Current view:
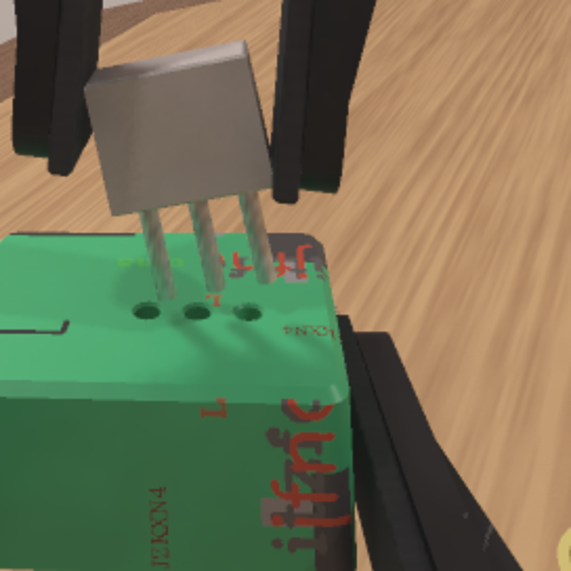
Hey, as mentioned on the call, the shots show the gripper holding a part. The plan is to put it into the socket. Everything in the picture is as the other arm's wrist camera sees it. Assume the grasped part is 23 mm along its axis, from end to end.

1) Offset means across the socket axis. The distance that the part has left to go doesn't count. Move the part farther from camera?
Yes

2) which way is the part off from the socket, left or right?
right

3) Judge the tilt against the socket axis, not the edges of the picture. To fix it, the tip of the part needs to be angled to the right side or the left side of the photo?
It needs to be angled to the left side.

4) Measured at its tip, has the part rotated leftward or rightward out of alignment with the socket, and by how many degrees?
Rightward, 10°

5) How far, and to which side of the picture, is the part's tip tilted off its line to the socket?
10° to the right
